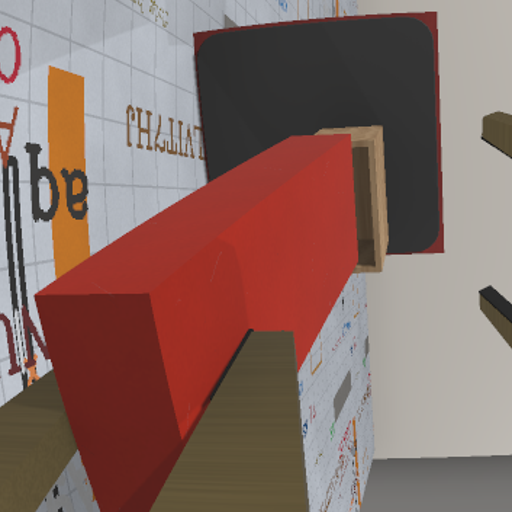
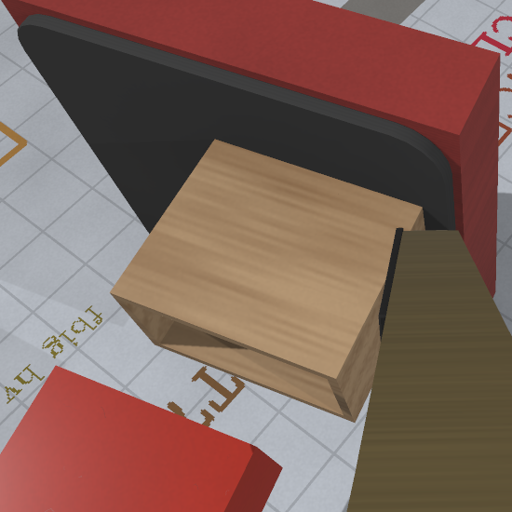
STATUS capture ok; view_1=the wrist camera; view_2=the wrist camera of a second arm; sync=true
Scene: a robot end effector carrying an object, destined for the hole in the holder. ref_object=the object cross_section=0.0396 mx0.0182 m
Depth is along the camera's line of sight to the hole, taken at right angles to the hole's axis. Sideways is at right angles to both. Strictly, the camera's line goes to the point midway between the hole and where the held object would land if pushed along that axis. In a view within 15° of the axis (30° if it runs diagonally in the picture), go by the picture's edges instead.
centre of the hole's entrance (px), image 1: [343, 209]
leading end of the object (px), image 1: [325, 199]
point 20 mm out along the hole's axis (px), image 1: [334, 226]
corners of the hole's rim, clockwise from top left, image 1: [309, 150], [368, 146], [375, 266], [319, 269]
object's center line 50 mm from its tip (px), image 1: [276, 251]
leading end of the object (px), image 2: [172, 417]
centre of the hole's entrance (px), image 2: [236, 360]
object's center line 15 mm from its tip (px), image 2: [128, 498]
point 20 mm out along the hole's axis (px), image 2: [178, 462]
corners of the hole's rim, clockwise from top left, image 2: [123, 301], [327, 379], [343, 415], [159, 344]
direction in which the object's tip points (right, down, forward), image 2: [0.36, -0.84, 0.40]
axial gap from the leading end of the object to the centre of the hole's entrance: 1.3 cm
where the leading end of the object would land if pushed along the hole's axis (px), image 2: [210, 355]
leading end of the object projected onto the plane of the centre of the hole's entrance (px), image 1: [331, 189]
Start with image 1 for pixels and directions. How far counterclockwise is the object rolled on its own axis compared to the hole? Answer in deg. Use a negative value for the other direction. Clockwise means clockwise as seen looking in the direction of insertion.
-1
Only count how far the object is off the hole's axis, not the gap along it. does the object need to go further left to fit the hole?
no
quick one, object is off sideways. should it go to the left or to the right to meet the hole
to the right
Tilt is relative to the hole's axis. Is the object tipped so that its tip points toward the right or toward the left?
Its tip points toward the right.
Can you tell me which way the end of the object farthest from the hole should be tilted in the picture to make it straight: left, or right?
Right
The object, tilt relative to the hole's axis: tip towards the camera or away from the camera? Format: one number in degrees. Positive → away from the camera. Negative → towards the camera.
-3
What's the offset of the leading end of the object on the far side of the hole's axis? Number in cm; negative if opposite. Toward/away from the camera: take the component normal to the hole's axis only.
-0.4
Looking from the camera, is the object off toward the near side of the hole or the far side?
Near side
